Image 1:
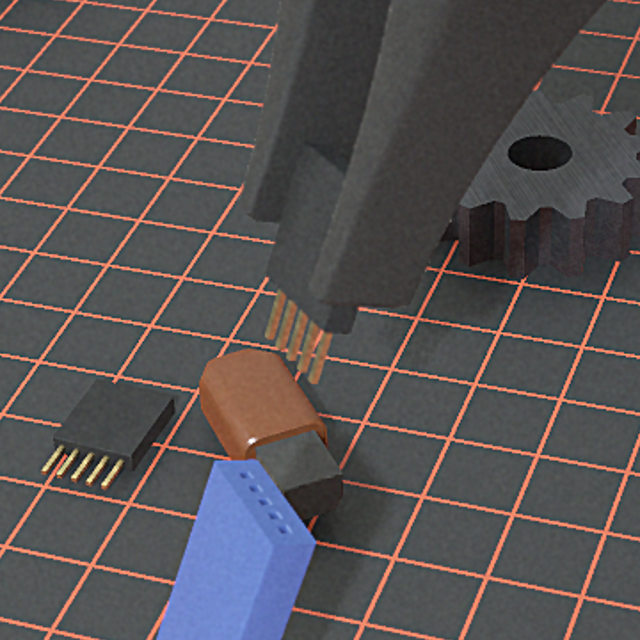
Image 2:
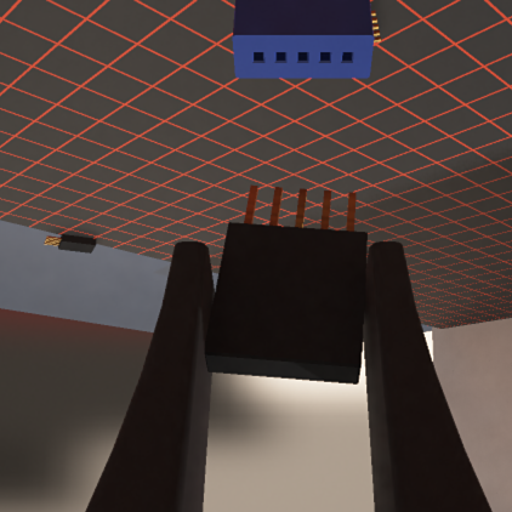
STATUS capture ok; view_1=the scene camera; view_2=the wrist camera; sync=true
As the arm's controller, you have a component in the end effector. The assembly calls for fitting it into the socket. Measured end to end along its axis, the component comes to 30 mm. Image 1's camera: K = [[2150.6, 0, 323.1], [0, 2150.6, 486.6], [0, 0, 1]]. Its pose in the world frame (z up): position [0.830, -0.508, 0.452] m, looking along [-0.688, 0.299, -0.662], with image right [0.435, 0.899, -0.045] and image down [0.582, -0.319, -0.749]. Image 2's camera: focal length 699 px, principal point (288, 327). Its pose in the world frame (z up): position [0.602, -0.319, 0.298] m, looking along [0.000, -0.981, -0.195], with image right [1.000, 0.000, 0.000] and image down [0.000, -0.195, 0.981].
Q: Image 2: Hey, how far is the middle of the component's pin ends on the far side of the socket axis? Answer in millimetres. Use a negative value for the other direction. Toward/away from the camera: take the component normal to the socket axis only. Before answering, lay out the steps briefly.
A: Image 2: tip at (303, 191), socket at (302, 57)
Image 1: tip at (290, 359), socket at (264, 501)
Let g be the gap along the axis, d the offset away from image 2's camera, and s the offset to the right in image 2
s ≈ -0.3 mm
In image 2 it looks 17.8 mm out along the axis: 0.58 g + 0.81 d = 17.8
In image 1 it looks 20.6 mm out along the axis: 0.86 g - 0.31 d - 0.41 s = 20.6
Solving: g = 25.2 mm, d = 3.9 mm
=> 3.9

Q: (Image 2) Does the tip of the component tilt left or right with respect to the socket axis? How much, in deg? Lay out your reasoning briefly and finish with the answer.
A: Tip at (303, 191)
20 mm back along its center line: (289, 304)
If it were straight, that would be at (305, 306)
The difference has a component of 15.1 px left
At about 7.9 px/mm, that's 15.1 / 7.9 = 1.9 mm
Its back end leans asin(1.9 / 20) = 5° that way, so its tip points right
=> Right, 5°

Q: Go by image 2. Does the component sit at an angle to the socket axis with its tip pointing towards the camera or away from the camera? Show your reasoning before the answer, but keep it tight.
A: Tip at (303, 191)
20 mm back along its center line: (289, 304)
If it were straight, that would be at (305, 306)
The difference has a component of 2.4 px towards the camera
At about 4.53 px/mm, that's 2.4 / 4.53 = 0.5 mm
Its back end leans asin(0.5 / 20) = 1° that way, so its tip points away from the camera
=> Away

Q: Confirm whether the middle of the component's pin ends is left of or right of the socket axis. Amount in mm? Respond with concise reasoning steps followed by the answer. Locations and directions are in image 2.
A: Tip at (303, 191), socket at (302, 57)
Gap along the axis ≈ 25.3 mm
Pushed straight in, it lands at (301, 77)
Its miss has a component of 1.8 px left
Scale that way ≈ 6.25 px/mm
Offset = 1.8 / 6.25 = 0.3 mm
=> Left, 0.3 mm

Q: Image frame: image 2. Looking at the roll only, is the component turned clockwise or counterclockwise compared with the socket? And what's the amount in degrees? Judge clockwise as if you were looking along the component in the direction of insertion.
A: 0°
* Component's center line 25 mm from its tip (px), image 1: (337, 199)
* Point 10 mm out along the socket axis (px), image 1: (283, 447)
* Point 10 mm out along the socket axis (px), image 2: (303, 99)
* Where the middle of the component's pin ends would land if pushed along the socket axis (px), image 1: (242, 501)
